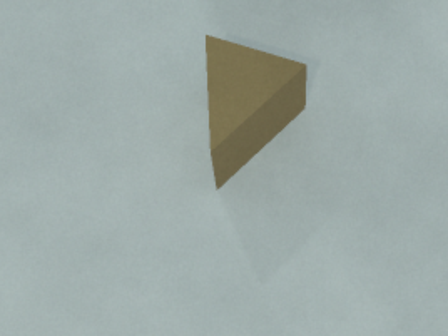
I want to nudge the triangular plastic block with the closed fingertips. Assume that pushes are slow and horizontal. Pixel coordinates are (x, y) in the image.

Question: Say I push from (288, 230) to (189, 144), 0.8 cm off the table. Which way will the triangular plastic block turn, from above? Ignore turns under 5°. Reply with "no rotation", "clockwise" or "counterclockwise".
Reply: clockwise
